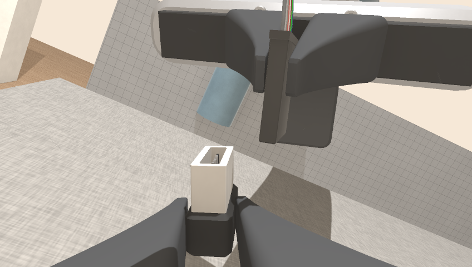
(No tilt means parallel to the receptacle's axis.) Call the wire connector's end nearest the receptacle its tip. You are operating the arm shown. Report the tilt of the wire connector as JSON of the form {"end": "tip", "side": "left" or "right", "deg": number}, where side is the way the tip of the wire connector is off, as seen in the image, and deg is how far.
{"end": "tip", "side": "left", "deg": 5}

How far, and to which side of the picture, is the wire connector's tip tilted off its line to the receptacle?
5° to the left

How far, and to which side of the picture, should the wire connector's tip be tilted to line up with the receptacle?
5° to the right

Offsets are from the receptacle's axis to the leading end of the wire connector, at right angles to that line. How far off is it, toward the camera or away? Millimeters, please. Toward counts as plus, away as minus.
-2.5 mm

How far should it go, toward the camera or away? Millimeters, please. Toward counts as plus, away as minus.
+2.5 mm

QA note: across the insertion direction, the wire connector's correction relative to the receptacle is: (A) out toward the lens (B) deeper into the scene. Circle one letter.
A

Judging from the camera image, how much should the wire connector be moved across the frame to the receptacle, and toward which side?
16.5 mm toward the left

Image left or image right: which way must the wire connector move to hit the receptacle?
Image left
